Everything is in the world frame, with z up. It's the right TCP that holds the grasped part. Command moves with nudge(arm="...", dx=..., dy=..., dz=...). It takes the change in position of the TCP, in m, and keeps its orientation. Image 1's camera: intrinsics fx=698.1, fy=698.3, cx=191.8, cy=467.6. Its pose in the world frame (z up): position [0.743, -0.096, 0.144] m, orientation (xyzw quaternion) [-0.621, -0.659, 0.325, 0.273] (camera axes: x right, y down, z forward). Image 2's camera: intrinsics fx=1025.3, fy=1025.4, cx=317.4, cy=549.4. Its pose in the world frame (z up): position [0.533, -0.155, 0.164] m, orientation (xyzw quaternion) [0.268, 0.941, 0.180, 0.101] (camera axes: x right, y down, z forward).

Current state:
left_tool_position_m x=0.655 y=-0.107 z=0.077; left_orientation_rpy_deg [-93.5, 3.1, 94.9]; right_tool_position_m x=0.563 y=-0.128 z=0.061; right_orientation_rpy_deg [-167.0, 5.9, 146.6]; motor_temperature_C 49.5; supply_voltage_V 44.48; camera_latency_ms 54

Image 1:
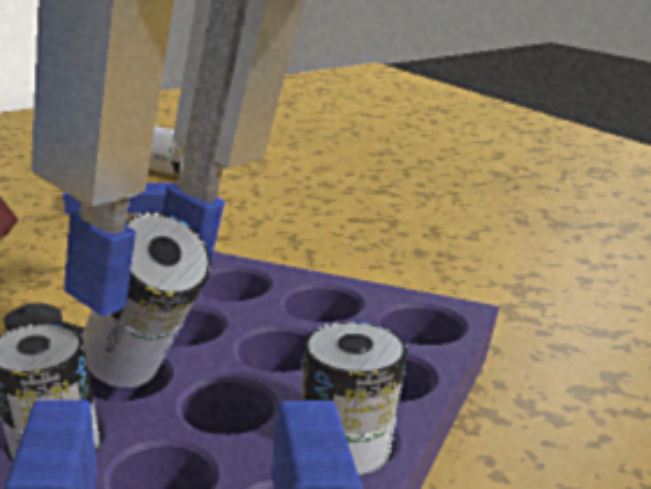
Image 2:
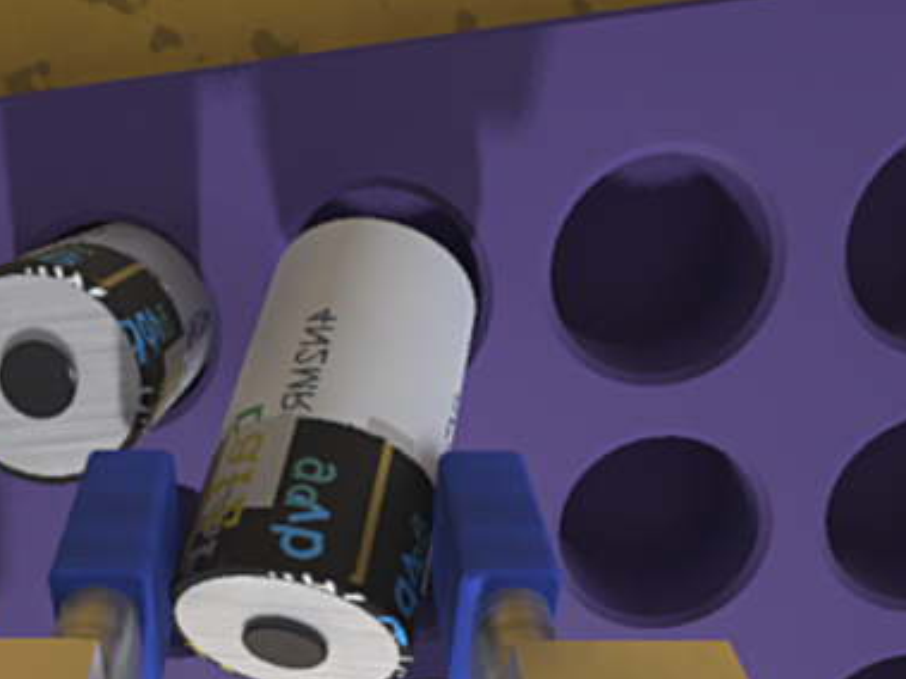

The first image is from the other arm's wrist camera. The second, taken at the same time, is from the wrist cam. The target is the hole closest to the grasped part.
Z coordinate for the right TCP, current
0.061 m
